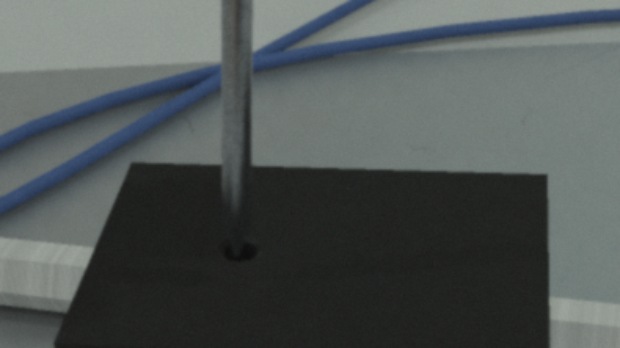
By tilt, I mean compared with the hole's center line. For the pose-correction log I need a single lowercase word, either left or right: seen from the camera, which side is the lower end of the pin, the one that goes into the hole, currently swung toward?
left
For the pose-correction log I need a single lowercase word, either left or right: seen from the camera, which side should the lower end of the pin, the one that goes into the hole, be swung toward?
right
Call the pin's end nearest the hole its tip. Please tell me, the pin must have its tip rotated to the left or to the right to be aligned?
To the right.
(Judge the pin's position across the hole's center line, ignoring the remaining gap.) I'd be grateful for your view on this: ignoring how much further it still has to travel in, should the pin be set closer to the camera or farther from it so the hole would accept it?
farther
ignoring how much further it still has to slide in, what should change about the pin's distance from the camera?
make it farther
